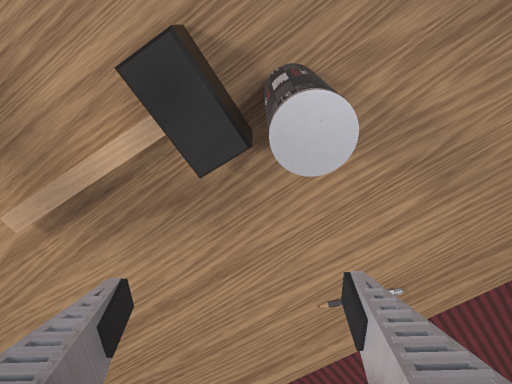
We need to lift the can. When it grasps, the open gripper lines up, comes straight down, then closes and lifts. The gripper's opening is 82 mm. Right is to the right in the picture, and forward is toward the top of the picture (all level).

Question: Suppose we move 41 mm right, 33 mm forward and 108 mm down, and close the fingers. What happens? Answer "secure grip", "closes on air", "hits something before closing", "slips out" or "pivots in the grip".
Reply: secure grip
